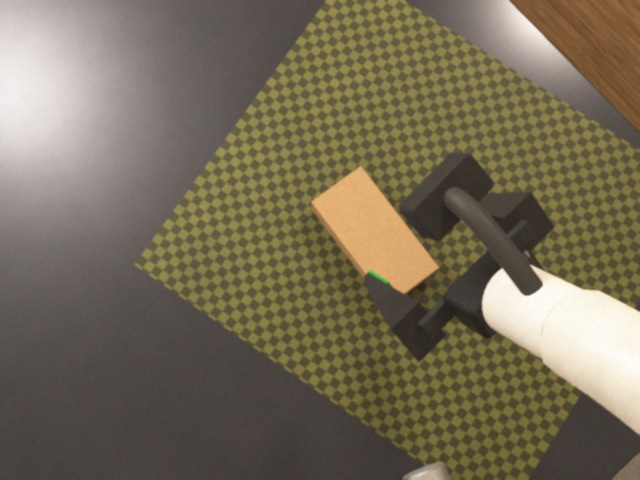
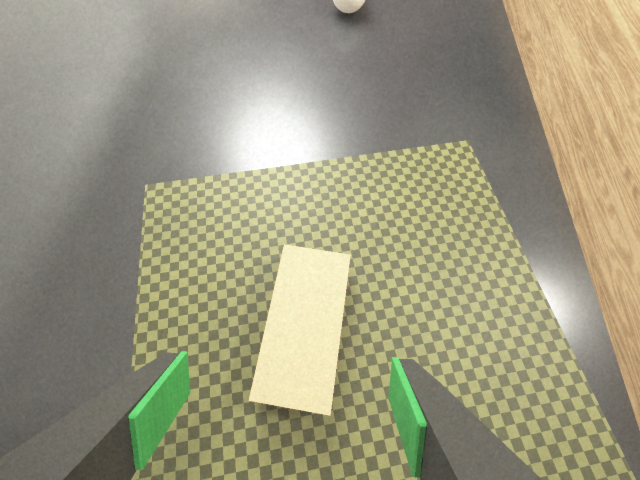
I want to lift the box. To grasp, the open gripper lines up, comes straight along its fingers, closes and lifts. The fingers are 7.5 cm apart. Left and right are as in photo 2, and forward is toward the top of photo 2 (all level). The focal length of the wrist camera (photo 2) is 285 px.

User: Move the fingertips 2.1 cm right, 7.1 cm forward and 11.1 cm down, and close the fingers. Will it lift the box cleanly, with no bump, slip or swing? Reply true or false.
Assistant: false

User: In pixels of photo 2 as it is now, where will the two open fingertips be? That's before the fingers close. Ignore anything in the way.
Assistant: (284, 274) and (374, 276)

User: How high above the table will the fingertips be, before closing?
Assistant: 1.3 cm
